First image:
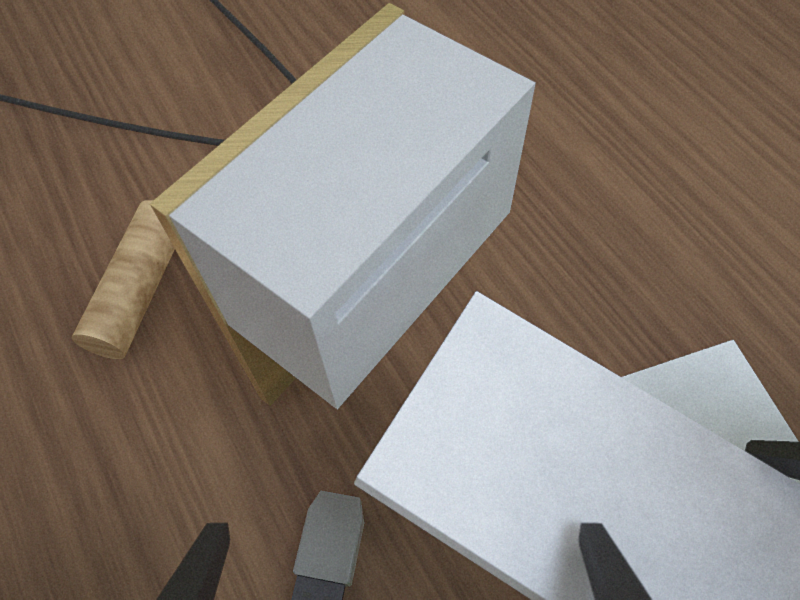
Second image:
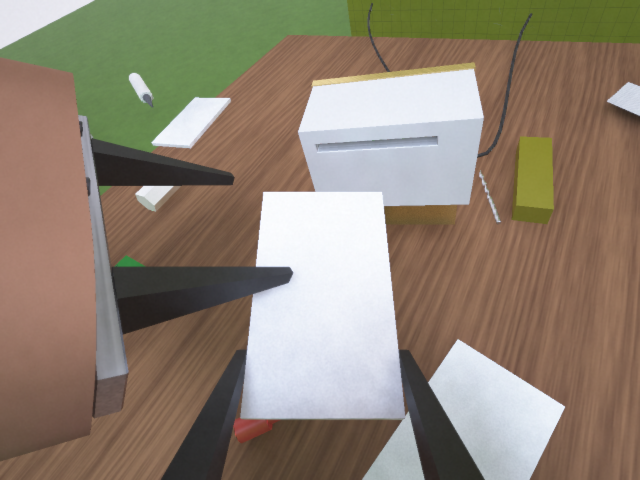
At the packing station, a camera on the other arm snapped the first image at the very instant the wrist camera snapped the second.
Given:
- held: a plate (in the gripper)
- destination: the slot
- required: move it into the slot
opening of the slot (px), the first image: (418, 231)
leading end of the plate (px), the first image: (420, 378)
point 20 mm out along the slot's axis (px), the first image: (498, 281)
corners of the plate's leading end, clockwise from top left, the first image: (476, 291), (471, 300), (353, 483), (356, 476)
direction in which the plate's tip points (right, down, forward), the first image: [-0.85, -0.52, 0.11]
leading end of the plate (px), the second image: (322, 194)
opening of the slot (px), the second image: (374, 144)
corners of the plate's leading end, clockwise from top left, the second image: (263, 191), (381, 191), (380, 196), (265, 196)
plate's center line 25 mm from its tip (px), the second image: (322, 244)
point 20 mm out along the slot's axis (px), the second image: (370, 176)
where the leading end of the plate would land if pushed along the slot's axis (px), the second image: (328, 167)
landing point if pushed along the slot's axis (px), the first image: (354, 330)

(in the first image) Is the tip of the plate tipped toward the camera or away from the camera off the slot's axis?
toward

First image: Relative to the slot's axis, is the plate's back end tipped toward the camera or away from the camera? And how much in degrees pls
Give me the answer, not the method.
12 degrees away

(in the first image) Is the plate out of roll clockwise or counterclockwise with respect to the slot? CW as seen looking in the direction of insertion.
clockwise

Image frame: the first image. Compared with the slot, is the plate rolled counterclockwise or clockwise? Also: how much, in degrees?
12 degrees clockwise

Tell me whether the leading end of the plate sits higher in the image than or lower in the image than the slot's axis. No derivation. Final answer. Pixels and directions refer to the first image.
lower

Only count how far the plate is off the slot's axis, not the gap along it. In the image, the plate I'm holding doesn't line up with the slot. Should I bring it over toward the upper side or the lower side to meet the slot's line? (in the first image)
upper

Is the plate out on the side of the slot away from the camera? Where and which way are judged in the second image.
Yes

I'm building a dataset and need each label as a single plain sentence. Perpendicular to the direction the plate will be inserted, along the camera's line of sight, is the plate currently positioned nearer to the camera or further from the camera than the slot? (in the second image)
It is positioned further from the camera.
